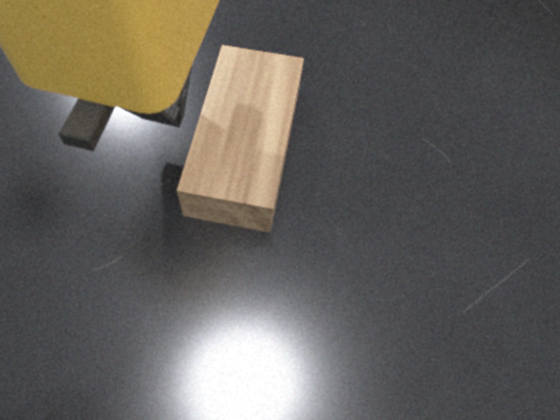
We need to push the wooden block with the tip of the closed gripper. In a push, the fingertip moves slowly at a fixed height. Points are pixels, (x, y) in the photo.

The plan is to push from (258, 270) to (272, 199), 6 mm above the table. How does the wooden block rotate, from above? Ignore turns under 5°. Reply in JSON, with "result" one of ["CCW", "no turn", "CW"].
{"result": "CCW"}
